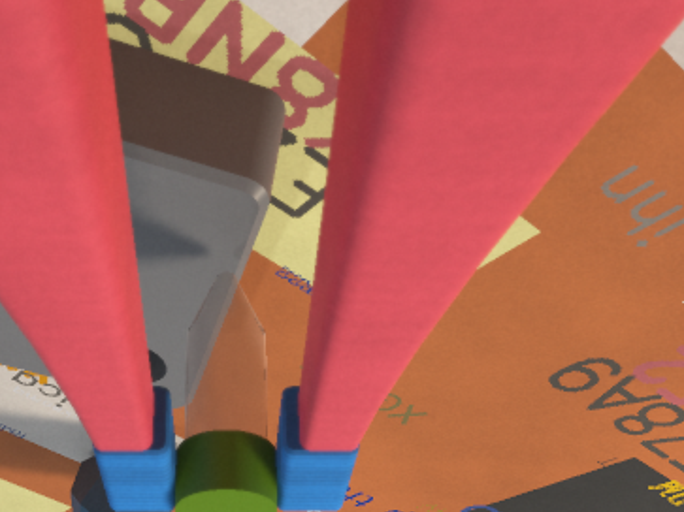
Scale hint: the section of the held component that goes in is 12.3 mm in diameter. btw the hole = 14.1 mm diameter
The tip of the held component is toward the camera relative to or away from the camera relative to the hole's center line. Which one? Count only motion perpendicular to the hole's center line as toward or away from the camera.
toward
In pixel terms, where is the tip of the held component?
(226, 277)
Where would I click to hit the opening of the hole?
(131, 363)
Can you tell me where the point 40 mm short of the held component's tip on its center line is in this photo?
(226, 509)
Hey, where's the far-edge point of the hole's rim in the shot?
(129, 381)
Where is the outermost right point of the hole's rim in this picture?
(166, 371)
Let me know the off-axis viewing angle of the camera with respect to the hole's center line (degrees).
59°
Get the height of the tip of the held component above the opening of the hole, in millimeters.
4.2 mm
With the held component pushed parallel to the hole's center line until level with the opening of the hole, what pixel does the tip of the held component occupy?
(230, 256)
